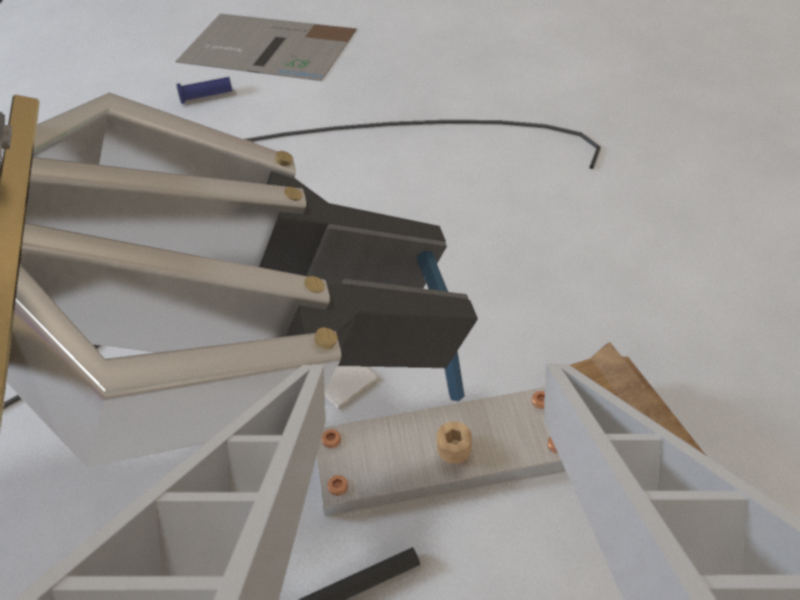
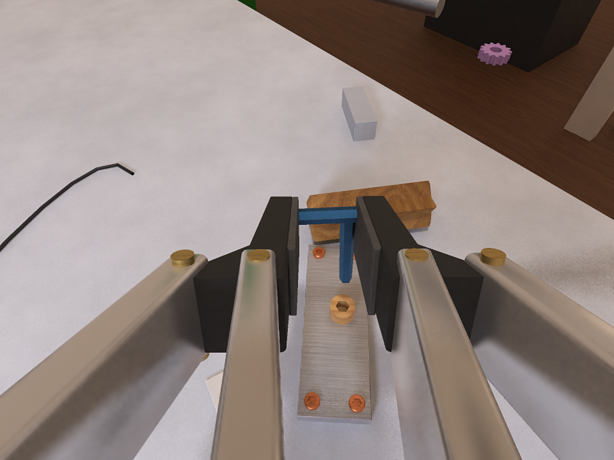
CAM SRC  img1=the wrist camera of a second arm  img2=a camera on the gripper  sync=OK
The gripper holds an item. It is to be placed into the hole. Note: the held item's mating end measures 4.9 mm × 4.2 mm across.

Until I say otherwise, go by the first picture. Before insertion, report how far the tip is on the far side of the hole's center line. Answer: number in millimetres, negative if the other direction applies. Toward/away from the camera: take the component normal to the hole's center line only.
+0.2

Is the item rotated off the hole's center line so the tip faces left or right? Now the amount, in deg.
right, 5.5°

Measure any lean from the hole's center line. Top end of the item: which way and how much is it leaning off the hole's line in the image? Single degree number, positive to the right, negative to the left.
-5.5°

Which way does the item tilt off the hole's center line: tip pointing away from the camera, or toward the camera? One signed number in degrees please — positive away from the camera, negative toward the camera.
-1.1
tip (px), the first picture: (456,395)
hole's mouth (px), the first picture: (454,436)
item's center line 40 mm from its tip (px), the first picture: (440,299)
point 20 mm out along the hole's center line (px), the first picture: (453,398)
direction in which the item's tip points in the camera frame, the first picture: [0.15, 0.69, 0.71]
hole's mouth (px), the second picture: (342,305)
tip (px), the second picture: (345,278)
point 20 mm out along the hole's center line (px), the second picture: (345,281)
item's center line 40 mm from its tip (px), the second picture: (348,218)
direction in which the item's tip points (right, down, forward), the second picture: [0.07, 0.55, 0.83]
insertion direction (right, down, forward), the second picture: [0.02, 0.62, 0.78]
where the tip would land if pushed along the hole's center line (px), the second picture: (342,303)
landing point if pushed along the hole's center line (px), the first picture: (457,435)
